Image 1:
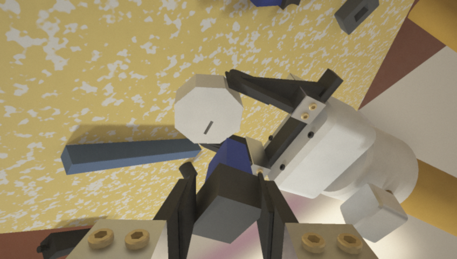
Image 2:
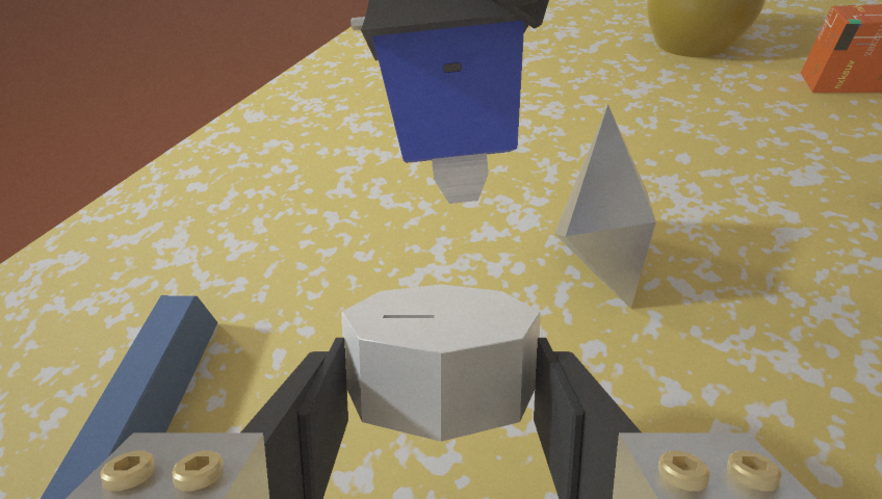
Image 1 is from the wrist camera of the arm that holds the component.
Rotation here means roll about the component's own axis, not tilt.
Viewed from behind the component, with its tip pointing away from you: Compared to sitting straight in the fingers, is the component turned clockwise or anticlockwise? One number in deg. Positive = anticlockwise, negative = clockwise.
-26
